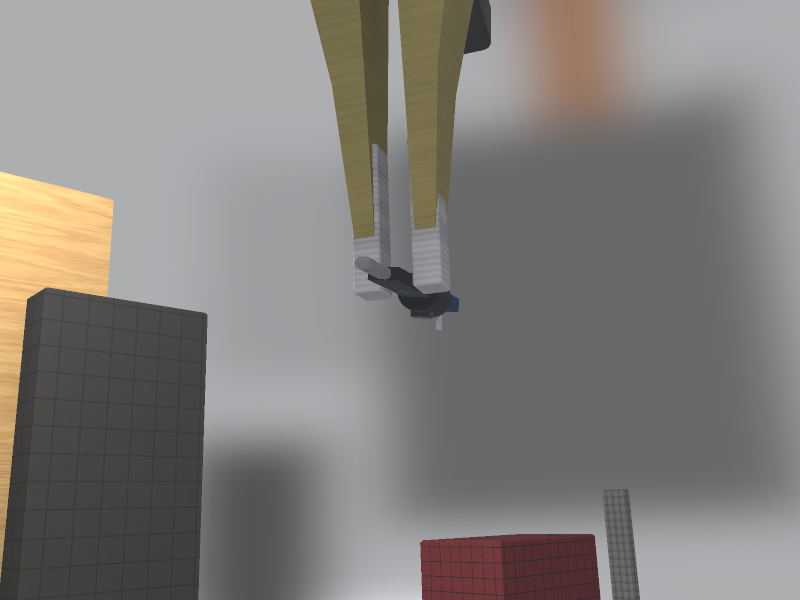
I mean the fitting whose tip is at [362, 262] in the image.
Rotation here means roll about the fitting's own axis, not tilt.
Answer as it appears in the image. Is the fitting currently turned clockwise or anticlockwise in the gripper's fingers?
Clockwise
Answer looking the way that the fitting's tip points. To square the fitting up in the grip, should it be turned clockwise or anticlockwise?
Clockwise
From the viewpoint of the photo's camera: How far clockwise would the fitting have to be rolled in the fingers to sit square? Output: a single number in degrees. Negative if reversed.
-9
